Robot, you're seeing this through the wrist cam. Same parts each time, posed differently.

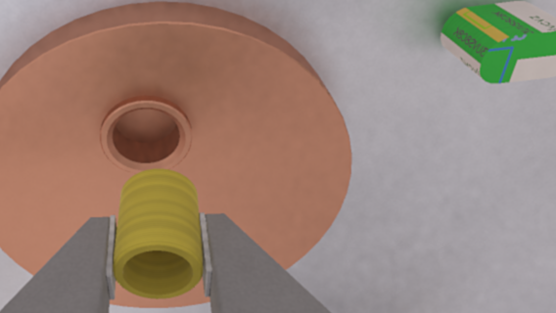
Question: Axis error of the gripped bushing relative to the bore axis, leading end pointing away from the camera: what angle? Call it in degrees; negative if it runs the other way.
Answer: -0.2
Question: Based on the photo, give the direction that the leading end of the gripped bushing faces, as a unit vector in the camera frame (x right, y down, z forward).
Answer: [0.01, -0.60, 0.80]

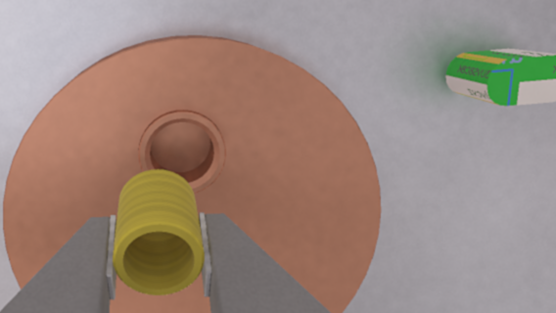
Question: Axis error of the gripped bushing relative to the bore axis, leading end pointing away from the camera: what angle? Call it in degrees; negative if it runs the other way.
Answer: -8.0
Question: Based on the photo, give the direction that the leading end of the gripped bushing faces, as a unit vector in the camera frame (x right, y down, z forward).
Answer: [-0.02, -0.40, 0.92]

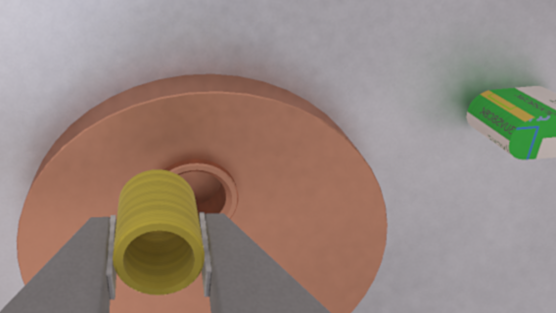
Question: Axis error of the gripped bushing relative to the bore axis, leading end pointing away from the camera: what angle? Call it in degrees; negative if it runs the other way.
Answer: 4.9
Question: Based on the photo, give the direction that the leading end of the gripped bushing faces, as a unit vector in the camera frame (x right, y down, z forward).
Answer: [-0.02, -0.39, 0.92]

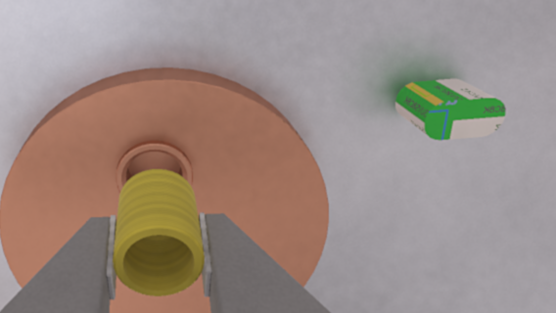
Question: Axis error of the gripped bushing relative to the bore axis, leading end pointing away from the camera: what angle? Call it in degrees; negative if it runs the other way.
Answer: -1.2
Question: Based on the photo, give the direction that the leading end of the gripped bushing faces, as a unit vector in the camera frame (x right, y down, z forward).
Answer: [-0.02, -0.43, 0.90]

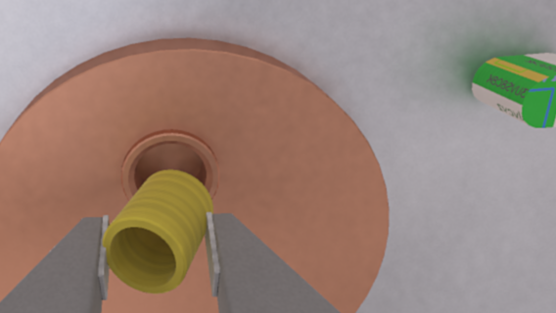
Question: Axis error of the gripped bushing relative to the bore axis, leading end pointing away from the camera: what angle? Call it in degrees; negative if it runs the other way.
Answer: 2.4
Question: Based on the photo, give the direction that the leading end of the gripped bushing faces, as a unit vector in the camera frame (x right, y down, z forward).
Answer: [0.34, -0.36, 0.87]

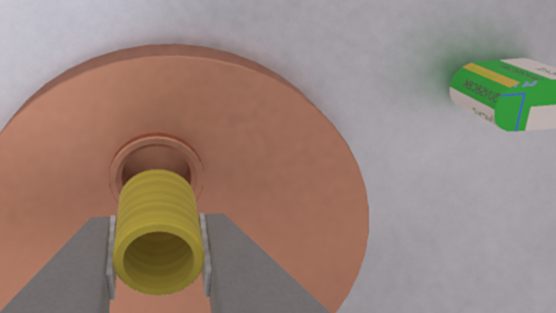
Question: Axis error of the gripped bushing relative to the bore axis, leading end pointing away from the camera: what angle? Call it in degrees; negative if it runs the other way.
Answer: 0.0
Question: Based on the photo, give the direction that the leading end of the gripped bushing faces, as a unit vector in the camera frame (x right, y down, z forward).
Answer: [-0.02, -0.40, 0.92]

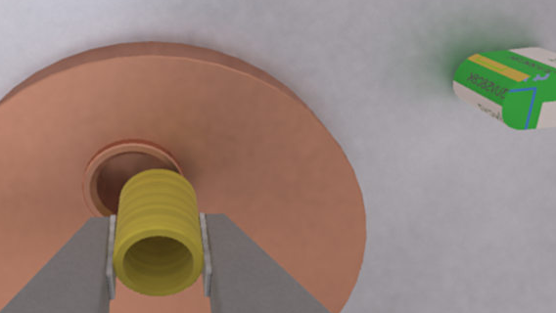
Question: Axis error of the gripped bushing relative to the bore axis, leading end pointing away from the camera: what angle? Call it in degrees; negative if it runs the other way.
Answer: -1.6
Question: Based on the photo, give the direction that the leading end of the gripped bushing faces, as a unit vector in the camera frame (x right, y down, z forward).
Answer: [-0.01, -0.44, 0.90]

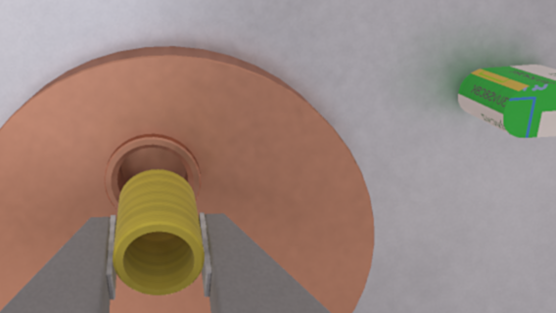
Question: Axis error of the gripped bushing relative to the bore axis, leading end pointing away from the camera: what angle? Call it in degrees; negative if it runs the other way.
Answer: -2.9
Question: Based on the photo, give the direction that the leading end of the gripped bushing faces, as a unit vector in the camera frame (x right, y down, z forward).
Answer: [-0.02, -0.40, 0.92]
